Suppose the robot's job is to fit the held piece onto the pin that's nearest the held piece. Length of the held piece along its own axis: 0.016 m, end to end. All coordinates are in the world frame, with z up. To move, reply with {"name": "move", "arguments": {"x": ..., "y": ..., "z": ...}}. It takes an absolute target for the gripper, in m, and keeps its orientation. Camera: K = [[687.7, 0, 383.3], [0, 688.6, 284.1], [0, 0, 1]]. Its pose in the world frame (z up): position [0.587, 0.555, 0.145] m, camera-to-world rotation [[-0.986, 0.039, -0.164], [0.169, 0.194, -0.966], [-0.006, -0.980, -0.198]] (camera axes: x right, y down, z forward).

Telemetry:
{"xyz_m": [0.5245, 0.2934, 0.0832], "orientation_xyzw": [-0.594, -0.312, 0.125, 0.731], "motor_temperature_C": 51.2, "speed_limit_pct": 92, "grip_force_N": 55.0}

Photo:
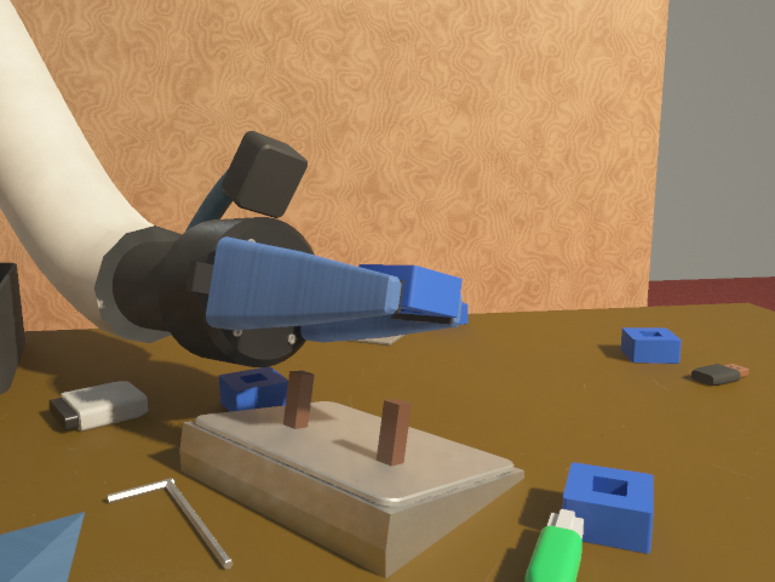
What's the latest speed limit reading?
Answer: 92%

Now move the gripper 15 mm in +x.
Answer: {"name": "move", "arguments": {"x": 0.5395, "y": 0.2934, "z": 0.0832}}
